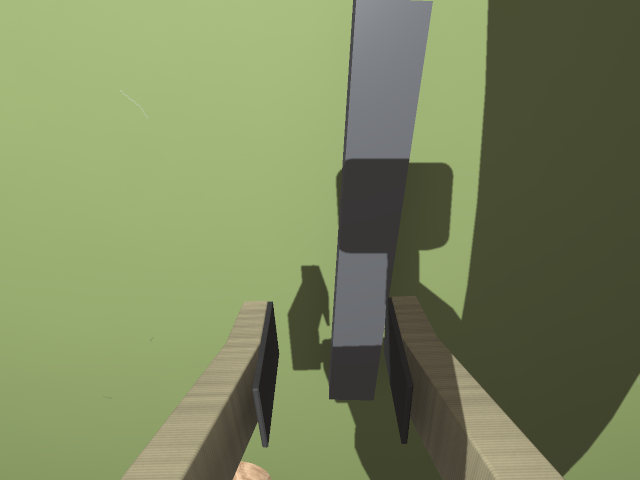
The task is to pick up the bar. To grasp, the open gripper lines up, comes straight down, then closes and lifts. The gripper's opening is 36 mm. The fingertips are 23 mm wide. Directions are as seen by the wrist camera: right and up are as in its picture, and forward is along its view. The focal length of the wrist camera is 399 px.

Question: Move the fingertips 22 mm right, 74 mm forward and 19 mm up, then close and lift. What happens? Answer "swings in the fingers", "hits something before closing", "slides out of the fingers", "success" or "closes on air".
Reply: closes on air

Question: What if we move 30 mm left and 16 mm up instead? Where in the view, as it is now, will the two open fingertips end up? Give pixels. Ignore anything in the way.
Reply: [187, 280] and [295, 277]

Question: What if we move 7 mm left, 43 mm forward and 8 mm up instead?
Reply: [270, 287] and [352, 284]

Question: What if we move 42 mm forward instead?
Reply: [286, 307] and [369, 305]

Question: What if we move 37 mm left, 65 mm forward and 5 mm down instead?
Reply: [216, 309] and [288, 306]

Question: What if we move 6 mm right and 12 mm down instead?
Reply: [294, 364] and [402, 361]

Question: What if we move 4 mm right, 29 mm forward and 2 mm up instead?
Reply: [293, 307] and [382, 304]

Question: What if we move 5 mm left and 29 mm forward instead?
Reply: [272, 312] and [360, 309]
